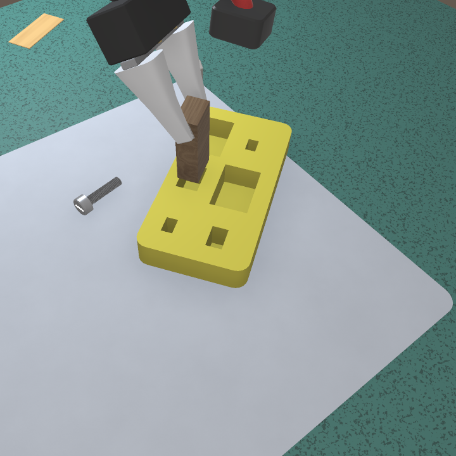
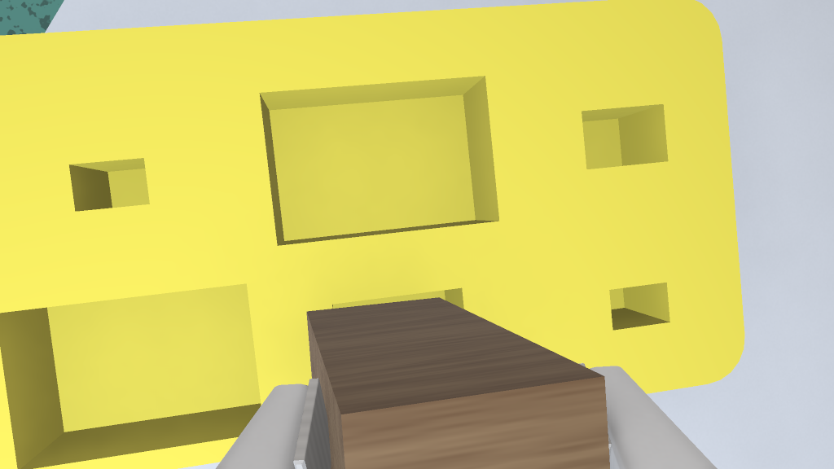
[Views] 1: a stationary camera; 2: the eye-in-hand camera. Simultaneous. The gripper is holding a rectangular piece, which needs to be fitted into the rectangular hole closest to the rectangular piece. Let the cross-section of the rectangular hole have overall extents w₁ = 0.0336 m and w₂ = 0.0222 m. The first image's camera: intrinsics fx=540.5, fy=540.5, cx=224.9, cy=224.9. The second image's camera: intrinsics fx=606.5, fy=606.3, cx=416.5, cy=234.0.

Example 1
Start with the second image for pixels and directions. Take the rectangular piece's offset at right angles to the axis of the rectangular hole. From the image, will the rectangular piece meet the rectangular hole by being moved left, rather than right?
No

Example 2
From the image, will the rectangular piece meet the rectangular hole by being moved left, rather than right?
No

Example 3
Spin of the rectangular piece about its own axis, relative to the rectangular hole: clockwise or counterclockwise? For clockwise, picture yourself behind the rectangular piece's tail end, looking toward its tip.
Clockwise

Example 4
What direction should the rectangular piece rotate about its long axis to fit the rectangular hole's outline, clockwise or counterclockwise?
Counterclockwise

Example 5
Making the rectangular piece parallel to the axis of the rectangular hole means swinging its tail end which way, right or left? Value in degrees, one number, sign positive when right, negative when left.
-4.5

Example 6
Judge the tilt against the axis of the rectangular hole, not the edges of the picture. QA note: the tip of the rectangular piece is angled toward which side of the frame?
Left

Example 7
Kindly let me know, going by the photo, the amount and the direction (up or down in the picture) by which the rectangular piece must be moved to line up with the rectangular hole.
Up, 0.9 mm

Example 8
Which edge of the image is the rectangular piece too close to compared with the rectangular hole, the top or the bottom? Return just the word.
bottom

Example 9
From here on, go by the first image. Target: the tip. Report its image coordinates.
(193, 168)

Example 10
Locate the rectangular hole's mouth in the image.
(191, 177)

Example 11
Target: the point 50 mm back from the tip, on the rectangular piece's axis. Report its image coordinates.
(192, 133)

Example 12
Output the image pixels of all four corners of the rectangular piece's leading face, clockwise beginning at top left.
(189, 154), (209, 159), (198, 183), (177, 177)

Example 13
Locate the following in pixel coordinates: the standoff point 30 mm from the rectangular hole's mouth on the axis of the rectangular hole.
(191, 155)

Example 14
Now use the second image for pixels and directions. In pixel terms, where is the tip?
(377, 347)

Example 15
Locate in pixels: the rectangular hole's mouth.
(402, 338)

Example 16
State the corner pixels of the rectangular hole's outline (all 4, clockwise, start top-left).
(332, 304), (461, 287), (470, 371), (341, 390)

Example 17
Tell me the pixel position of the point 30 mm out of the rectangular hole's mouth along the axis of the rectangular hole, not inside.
(420, 368)

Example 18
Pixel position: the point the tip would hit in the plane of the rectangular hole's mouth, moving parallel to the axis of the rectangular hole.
(376, 343)

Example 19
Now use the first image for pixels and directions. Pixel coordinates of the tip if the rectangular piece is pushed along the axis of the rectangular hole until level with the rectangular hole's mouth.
(193, 172)

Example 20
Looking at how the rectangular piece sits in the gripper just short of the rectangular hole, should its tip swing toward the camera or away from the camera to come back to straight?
Its tip should swing 4.4° toward the camera.

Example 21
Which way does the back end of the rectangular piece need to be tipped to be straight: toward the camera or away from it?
The back end needs to be tipped away from the camera.
